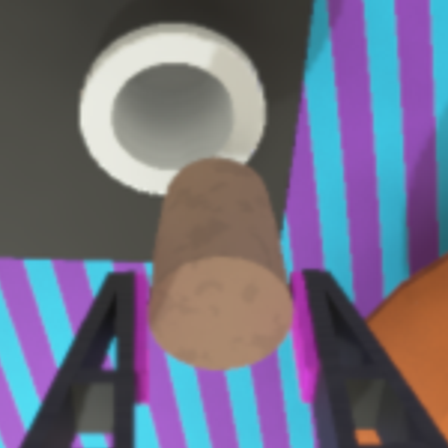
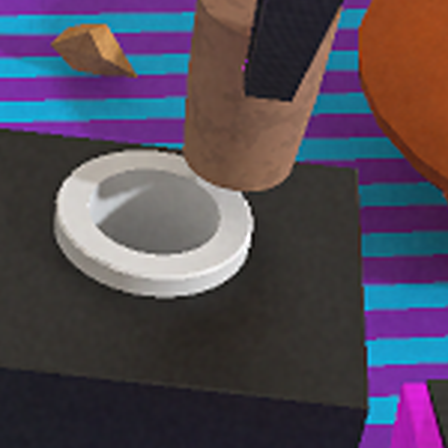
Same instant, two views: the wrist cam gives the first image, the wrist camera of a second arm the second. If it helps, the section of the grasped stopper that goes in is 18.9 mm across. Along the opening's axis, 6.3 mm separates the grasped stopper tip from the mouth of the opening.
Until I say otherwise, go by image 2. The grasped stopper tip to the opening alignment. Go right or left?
left

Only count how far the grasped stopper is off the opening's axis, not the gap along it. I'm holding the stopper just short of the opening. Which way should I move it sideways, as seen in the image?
Left.

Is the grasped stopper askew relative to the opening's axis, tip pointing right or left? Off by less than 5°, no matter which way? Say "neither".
neither

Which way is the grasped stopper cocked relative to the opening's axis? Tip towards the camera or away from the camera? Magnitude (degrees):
away, 2°

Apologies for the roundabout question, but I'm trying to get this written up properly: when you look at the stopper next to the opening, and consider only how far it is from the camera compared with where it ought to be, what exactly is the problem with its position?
It's too far from the camera

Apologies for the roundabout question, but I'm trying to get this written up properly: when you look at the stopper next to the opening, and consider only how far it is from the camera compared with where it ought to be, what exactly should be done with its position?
Move it closer to the camera
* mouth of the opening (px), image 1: (172, 117)
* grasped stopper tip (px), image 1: (216, 201)
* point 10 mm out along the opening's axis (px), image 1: (174, 149)
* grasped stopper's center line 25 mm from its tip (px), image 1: (219, 299)
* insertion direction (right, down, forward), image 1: [-0.04, -0.62, 0.78]
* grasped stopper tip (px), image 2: (237, 154)
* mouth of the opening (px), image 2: (154, 211)
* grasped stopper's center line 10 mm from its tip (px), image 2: (248, 101)
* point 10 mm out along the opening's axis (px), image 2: (163, 157)
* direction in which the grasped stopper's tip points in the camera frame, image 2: [-0.08, 0.67, 0.74]
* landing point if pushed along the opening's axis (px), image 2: (231, 188)
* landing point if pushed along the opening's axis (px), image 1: (213, 180)

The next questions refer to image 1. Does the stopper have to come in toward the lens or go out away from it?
in

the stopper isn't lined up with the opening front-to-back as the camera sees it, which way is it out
back, away from the camera
